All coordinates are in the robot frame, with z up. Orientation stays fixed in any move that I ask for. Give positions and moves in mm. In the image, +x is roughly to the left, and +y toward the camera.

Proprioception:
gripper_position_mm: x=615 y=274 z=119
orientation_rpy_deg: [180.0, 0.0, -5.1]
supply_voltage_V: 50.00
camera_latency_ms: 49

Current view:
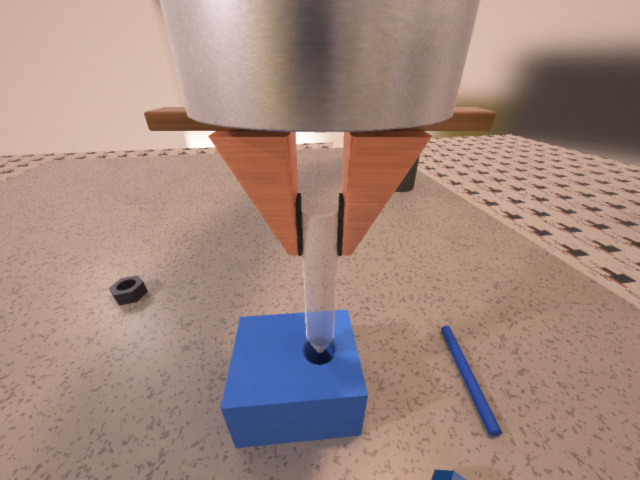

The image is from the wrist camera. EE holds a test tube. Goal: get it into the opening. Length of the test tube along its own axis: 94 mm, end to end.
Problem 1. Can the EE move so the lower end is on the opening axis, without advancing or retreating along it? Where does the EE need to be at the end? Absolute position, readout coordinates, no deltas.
x=615 y=273 z=119
